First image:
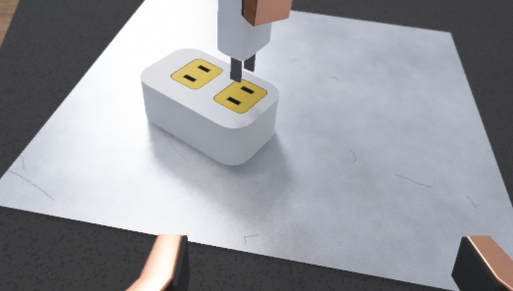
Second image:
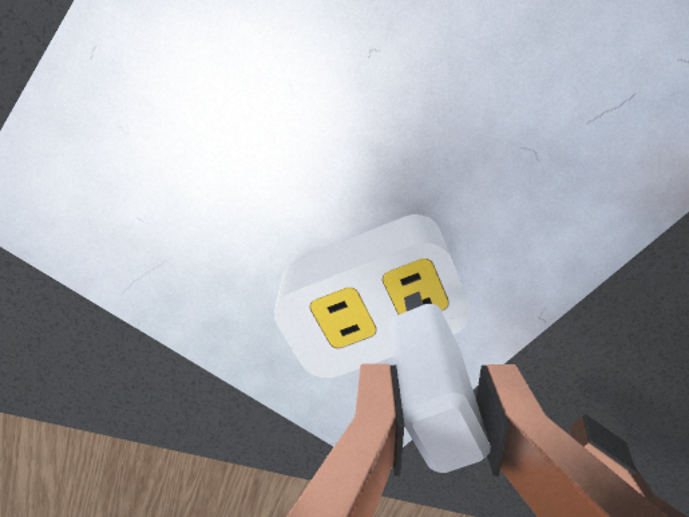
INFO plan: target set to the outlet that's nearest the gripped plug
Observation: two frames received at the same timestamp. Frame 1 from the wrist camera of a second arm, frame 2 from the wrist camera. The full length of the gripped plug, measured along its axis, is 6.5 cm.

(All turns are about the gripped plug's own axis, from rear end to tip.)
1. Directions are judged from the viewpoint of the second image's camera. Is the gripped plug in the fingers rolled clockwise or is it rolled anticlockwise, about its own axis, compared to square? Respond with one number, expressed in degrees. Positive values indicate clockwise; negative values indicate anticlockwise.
-27

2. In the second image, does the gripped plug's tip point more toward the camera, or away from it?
away

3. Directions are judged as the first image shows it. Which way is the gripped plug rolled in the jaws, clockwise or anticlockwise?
anticlockwise

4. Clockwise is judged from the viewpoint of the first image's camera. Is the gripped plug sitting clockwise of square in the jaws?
no

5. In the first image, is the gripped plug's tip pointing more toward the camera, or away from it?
away
